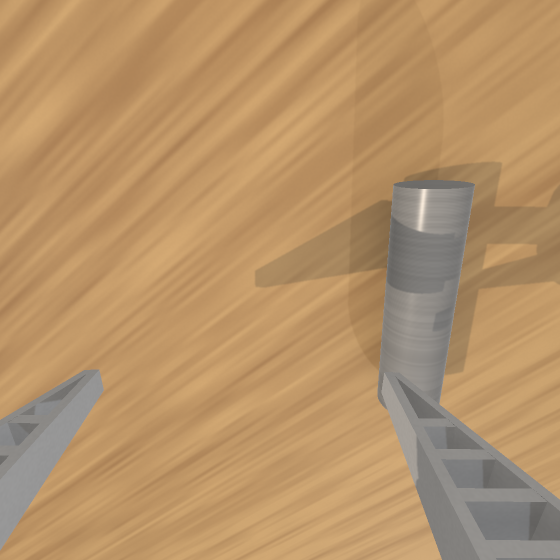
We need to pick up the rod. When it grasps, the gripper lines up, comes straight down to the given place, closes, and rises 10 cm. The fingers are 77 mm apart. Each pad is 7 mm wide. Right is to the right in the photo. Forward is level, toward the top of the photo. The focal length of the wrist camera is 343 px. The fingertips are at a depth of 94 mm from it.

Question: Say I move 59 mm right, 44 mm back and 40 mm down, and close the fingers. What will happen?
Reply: The fingers miss it, and close on air.

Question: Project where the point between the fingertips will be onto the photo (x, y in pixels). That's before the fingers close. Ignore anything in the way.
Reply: [394, 406]

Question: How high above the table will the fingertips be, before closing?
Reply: 8 mm
